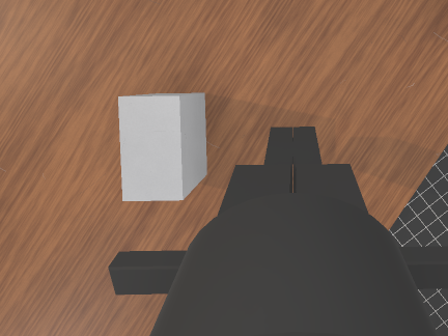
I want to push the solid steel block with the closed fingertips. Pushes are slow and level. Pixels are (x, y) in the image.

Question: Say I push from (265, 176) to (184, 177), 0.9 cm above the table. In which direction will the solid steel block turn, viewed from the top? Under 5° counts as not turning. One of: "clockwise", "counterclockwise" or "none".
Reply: clockwise

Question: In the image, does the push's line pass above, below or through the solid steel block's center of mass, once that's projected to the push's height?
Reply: Below it

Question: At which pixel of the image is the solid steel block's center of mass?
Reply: (168, 140)
